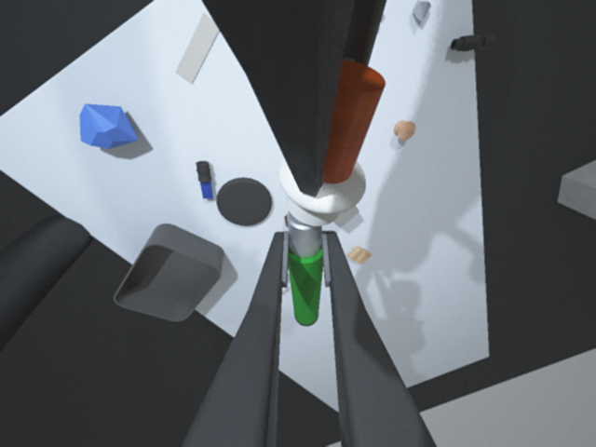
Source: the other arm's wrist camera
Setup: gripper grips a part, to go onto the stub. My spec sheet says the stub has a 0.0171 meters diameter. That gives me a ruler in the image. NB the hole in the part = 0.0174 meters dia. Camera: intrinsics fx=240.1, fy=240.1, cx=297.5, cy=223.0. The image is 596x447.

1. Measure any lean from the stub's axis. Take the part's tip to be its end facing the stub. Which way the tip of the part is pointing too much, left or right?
It points too much to the left.
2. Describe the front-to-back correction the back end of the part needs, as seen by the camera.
Leaning away from the camera
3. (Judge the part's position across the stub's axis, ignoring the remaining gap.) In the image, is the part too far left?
No
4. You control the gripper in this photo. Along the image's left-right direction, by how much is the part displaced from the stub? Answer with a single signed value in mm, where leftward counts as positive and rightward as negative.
-4 mm
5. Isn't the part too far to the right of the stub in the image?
Yes
